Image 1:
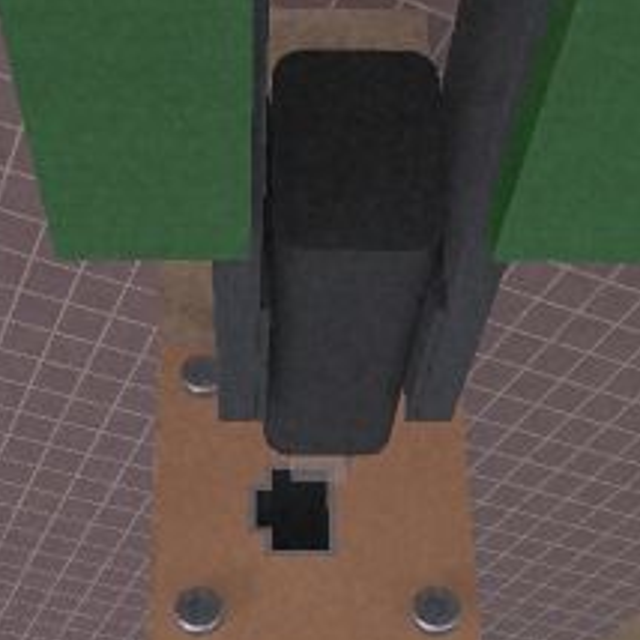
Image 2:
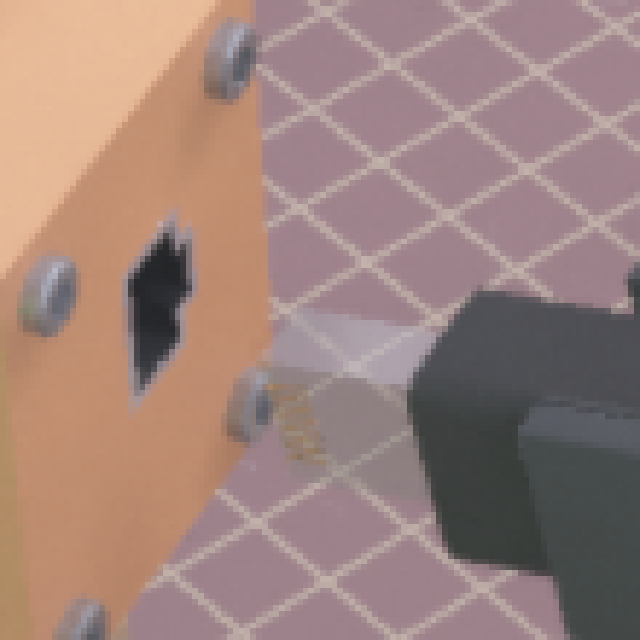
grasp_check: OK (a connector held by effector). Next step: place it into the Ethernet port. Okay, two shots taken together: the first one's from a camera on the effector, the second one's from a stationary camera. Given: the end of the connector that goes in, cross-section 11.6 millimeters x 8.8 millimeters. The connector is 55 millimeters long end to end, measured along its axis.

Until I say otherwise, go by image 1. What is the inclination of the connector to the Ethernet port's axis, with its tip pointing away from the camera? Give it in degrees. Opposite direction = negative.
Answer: +11
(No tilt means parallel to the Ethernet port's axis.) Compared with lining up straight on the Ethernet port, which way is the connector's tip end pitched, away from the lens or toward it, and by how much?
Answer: Away from the lens, 11°
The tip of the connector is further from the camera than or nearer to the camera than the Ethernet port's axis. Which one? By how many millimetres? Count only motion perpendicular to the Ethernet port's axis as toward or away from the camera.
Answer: 2.0 mm further
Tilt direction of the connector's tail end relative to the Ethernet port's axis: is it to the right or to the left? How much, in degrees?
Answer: 1° right
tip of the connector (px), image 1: (318, 437)
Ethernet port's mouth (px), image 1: (300, 509)
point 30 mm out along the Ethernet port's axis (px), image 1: (309, 356)
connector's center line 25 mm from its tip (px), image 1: (332, 334)
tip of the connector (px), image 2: (292, 392)
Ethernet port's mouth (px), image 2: (154, 310)
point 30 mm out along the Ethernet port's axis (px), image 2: (504, 428)
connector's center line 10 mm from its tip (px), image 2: (405, 413)
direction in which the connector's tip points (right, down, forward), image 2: [-0.91, -0.21, 0.36]
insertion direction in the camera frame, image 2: [-0.92, -0.34, 0.21]
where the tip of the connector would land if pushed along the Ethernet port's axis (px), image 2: (144, 342)
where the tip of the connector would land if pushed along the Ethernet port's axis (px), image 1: (313, 497)
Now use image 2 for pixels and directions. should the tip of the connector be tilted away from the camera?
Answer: no
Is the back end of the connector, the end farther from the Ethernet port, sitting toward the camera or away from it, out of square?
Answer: Toward the camera
